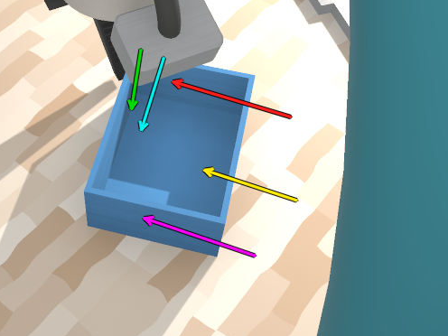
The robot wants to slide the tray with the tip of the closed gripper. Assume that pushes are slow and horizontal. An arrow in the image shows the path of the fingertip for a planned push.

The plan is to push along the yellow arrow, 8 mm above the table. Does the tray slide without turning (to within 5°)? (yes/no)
yes
